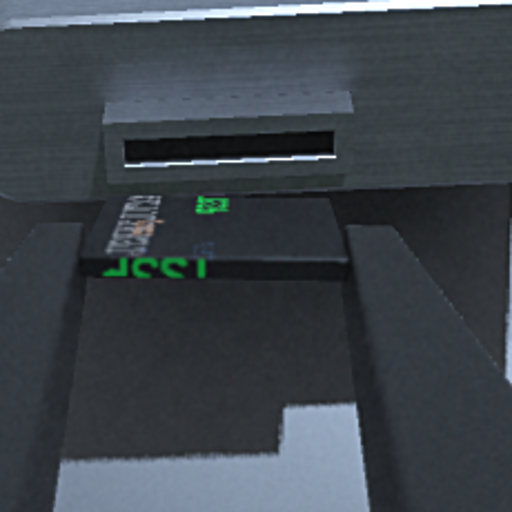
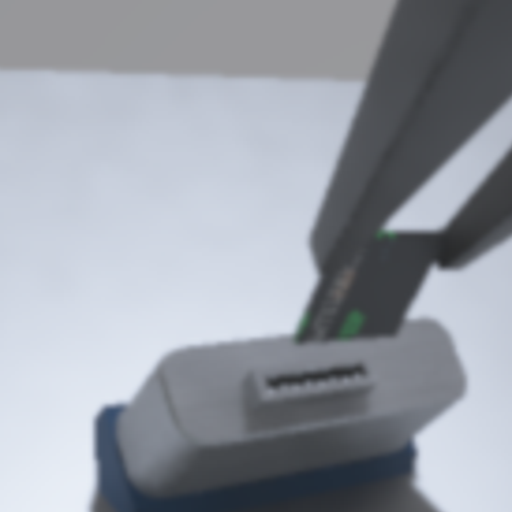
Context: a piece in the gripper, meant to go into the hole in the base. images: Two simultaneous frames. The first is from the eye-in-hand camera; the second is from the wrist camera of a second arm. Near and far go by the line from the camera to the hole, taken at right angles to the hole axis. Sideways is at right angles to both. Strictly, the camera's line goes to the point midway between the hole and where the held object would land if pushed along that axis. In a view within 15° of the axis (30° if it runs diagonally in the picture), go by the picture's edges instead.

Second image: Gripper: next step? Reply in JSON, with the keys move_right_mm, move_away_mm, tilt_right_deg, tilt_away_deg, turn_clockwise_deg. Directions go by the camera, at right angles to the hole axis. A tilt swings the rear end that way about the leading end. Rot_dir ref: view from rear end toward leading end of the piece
{"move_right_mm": 1.5, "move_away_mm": 0.4, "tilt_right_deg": 13, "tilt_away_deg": -8, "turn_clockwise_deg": -3}
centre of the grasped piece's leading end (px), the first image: (218, 206)
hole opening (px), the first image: (228, 148)
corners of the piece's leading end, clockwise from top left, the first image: (108, 195), (329, 198), (328, 217), (108, 214)
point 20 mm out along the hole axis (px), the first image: (229, 220)
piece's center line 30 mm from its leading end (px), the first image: (213, 263)
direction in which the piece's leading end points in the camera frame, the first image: [0.04, -0.22, 0.97]
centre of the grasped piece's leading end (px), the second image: (344, 337)
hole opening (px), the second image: (317, 376)
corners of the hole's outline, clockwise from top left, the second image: (264, 377), (363, 363), (367, 375), (269, 390)
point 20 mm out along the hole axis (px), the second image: (354, 338)
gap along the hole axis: 18.5 mm
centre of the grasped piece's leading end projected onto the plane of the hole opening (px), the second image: (311, 372)
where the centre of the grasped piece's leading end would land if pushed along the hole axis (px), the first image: (218, 140)

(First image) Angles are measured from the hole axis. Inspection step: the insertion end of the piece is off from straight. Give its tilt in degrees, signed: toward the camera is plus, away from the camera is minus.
-15°
